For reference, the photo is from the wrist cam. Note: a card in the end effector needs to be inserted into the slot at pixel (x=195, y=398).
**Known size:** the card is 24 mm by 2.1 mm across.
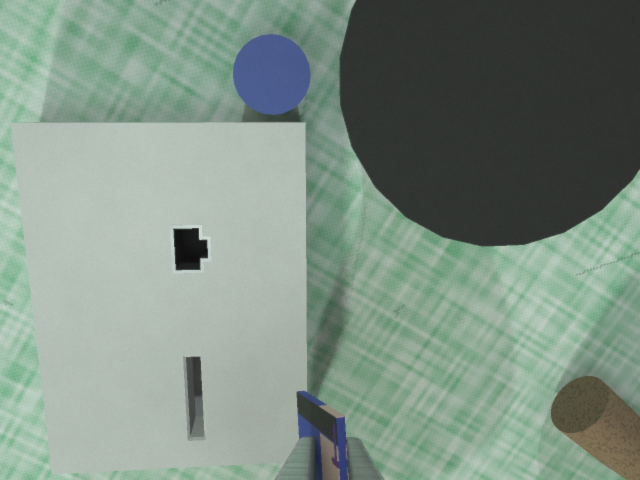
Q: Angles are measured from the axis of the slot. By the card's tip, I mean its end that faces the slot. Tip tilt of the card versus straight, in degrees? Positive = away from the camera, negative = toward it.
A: +19°
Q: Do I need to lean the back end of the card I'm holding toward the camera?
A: No.
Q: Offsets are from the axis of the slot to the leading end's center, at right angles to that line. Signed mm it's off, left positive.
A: -30.2 mm
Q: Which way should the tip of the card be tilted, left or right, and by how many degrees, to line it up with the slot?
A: Right, 10 degrees
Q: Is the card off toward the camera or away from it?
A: toward
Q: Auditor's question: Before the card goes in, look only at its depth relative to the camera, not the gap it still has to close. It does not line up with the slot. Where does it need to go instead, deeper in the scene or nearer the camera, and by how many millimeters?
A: Deeper in the scene, 4.5 mm
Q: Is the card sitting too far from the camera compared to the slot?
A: No
